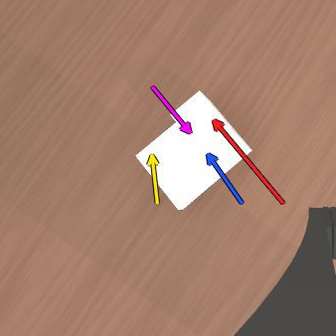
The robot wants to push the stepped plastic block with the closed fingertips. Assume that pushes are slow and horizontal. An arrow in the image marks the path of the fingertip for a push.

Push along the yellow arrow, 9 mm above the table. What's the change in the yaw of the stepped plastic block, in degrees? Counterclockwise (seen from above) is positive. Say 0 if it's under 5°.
-26

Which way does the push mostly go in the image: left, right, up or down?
up

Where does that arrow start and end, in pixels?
From (157, 202) to (152, 155)
